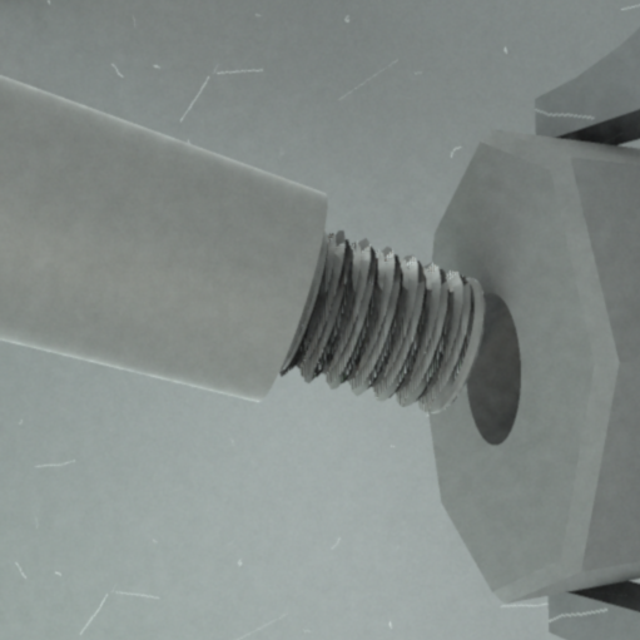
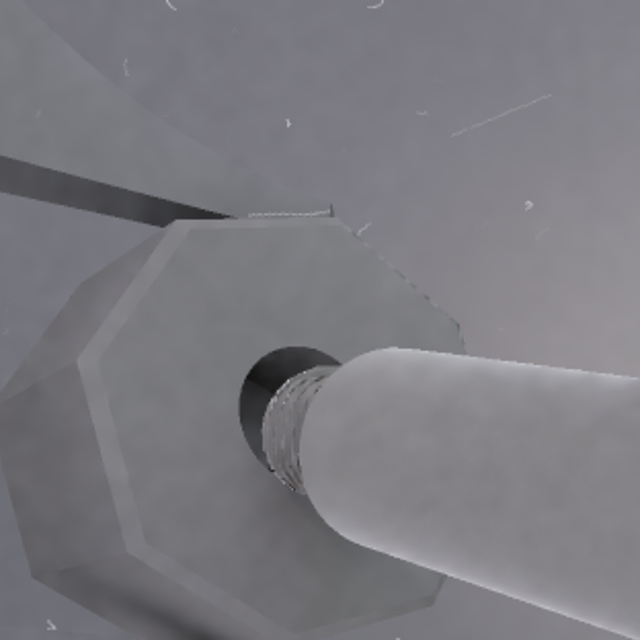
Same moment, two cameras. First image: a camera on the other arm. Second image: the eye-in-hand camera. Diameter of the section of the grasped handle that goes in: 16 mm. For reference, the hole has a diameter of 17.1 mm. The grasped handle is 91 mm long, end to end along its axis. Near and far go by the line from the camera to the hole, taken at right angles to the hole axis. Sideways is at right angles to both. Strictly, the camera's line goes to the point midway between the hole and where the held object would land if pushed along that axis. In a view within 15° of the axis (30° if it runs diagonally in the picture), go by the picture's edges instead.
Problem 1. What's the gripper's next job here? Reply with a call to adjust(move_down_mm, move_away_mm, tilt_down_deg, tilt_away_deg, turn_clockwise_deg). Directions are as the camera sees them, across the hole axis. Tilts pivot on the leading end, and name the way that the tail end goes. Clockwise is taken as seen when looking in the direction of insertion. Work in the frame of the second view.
adjust(-2.5, 1.0, -13, 11, 0)
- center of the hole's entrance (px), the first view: (490, 369)
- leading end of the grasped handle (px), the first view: (455, 346)
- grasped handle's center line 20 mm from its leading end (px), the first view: (268, 289)
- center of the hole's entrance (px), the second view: (307, 416)
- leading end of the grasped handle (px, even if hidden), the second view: (325, 433)
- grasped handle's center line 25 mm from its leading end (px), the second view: (429, 457)
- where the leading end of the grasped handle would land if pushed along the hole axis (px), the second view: (308, 438)
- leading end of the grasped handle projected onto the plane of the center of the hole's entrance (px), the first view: (488, 345)

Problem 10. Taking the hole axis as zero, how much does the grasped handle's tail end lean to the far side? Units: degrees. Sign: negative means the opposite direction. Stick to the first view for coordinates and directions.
-1.9

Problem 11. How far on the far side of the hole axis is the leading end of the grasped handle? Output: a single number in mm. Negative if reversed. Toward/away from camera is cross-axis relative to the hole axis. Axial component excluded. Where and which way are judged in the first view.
0.5
